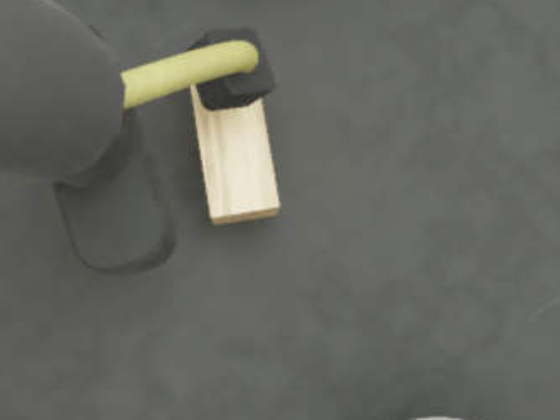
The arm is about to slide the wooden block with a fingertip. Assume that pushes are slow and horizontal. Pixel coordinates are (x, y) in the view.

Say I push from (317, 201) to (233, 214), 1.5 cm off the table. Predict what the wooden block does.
It slides, and turns clockwise by about 35° (seen from above).
